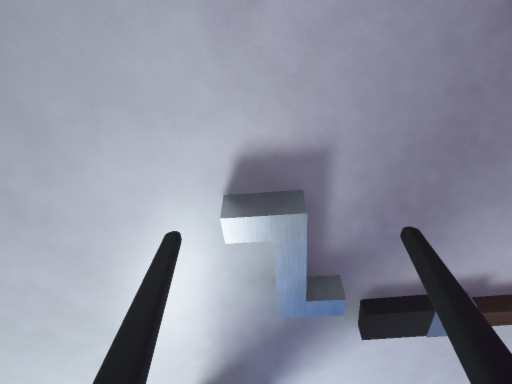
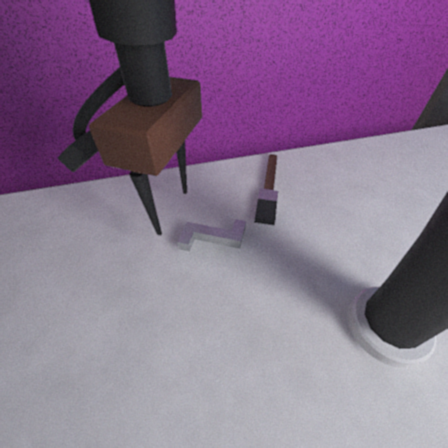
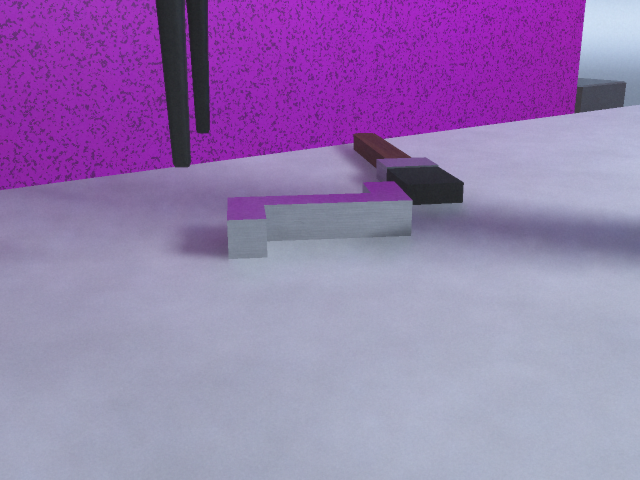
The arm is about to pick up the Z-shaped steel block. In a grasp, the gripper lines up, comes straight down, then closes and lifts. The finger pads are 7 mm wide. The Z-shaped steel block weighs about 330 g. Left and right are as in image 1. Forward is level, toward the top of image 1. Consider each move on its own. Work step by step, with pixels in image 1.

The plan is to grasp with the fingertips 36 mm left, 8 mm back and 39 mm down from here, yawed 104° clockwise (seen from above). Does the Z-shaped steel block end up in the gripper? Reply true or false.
Open fingertips: [199, 244] and [220, 109]
Their height above the table: 6 mm
Way in: clear.
Between the pads: nothing. They close 4 mm to the side of it.
Answer: false

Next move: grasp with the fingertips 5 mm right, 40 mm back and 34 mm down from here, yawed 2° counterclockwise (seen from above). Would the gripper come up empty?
Open fingertips: [213, 244] and [366, 237]
Their height above the table: 10 mm
Way in: clear.
The fingers overlap it by 8 mm from their tips.
Width at the pads: 16 mm
Once gripped, the pads press on it head-on.
Weight: about 330 g
Center of mass: [289, 261], 18 mm horizontally from the middle of where it's gripped
The pads can hold that.
Answer: No

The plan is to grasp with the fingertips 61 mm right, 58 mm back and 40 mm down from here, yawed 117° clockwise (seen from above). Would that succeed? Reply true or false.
Open fingertips: [343, 293] and [434, 207]
Their height above the table: 5 mm
Way in: a finger hits the Z-shaped steel block at [344, 310].
Answer: false
